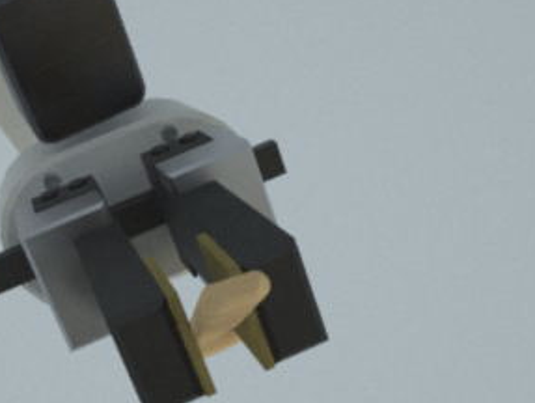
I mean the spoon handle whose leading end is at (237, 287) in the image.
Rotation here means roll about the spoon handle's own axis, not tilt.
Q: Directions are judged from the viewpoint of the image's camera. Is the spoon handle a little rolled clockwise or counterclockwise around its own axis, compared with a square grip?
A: clockwise
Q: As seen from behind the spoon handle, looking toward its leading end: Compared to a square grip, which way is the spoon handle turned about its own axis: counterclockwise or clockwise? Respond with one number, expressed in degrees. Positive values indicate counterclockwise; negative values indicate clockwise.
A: 5
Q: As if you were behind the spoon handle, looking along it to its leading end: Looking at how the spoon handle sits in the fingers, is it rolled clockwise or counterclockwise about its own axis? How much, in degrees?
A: 5° counterclockwise
